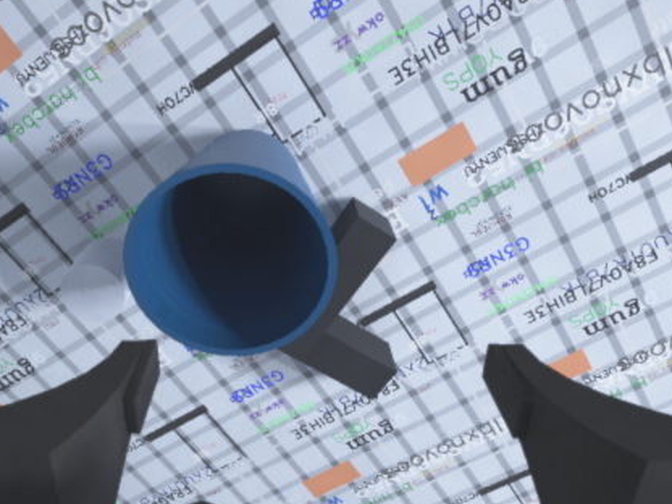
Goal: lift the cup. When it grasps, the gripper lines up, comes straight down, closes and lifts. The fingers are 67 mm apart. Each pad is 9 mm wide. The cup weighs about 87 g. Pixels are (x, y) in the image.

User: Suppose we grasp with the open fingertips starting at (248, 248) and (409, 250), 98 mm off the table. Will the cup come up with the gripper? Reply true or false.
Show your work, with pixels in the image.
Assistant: Way in: clear.
The fingers overlap it by 14 mm from their tips.
Width at the pads: 5 mm
Once gripped, the pads press on it head-on.
Weight: about 87 g
Center of mass: (240, 214), 40 mm horizontally from the middle of where it's gripped
The pads can hold that.
Answer: true
